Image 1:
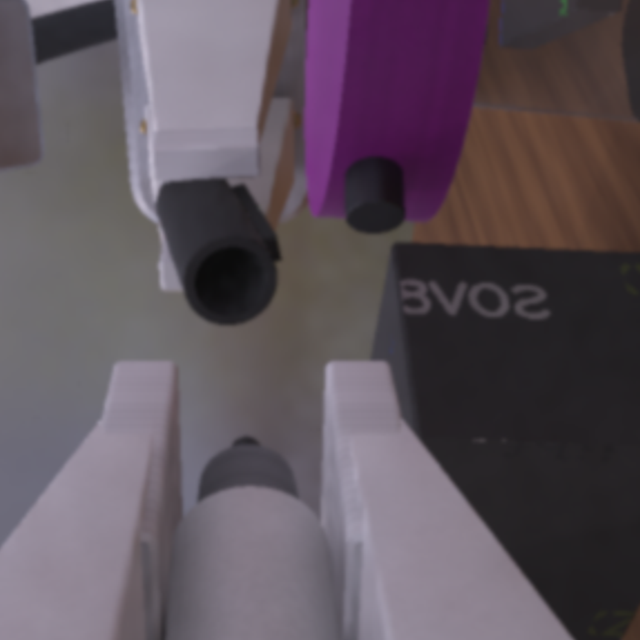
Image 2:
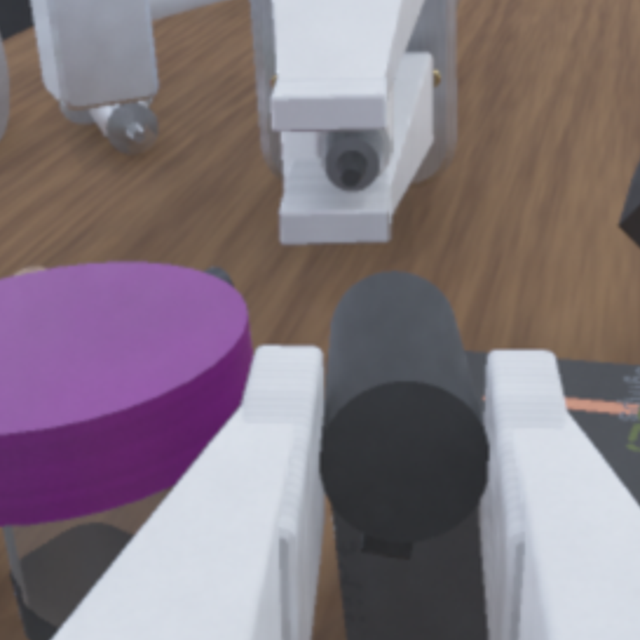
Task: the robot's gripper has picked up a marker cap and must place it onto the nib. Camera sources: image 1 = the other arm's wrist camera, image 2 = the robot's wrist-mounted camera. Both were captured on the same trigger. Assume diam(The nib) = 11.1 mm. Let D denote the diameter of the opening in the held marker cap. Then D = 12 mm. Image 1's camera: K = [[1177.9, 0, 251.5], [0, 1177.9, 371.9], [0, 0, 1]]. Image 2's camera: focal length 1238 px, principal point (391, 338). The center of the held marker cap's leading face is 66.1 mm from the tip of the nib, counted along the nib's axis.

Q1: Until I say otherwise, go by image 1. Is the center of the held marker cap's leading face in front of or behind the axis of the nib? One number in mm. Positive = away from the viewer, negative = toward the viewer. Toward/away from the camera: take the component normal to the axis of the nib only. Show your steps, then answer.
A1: Image 1: leading end at (230, 281), nib at (246, 449)
Image 2: leading end at (393, 332), nib at (350, 178)
Let g be the gap along the axis, d the offset away from image 1's camera, and s the offset to the right in image 1
s ≈ -1.4 mm
In image 1 it looks 27.1 mm out along the axis: 0.51 g - 0.86 d - 0.01 s = 27.1
In image 2 it looks 7.3 mm across the axis (right is positive): 0.99 d + 0.12 s = 7.3
Solving: g = 65.8 mm, d = 7.5 mm
Answer: 7.5

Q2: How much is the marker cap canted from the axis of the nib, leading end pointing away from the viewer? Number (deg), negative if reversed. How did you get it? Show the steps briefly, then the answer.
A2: Leading end at (230, 281)
30 mm back along its center line: (204, 225)
If it were straight, that would be at (229, 219)
The difference has a component of 4.2 px away from the viewer
At about 5.15 px/mm, that's 4.2 / 5.15 = 0.8 mm
Its tail end leans asin(0.8 / 30) = 2° that way, so its leading end points toward the viewer
Answer: -2

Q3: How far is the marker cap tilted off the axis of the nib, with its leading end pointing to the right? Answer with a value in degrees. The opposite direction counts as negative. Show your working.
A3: Leading end at (230, 281)
30 mm back along its center line: (204, 225)
If it were straight, that would be at (229, 219)
The difference has a component of 25.2 px to the left
At about 5.42 px/mm, that's 25.2 / 5.42 = 4.6 mm
Its tail end leans asin(4.6 / 30) = 9° that way, so its leading end points to the right
Answer: 9

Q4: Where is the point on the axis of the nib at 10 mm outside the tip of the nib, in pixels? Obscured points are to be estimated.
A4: (244, 405)

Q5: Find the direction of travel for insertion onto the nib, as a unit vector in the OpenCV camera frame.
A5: [0.02, 0.45, -0.89]

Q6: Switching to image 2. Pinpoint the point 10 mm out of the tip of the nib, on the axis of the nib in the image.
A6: (348, 196)

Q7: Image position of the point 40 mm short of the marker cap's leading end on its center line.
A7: (404, 451)

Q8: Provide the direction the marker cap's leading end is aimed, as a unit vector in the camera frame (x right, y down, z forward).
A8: [-0.02, -0.28, 0.96]

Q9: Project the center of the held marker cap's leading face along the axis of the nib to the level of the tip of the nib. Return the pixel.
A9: (394, 169)

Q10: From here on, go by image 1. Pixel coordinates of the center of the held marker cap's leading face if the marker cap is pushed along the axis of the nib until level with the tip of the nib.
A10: (234, 507)

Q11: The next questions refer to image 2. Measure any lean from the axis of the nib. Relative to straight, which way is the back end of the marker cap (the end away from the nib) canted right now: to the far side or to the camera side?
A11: Camera side

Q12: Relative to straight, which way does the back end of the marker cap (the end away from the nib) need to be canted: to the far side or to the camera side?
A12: Far side

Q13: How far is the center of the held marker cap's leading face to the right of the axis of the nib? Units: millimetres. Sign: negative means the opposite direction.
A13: 7.4
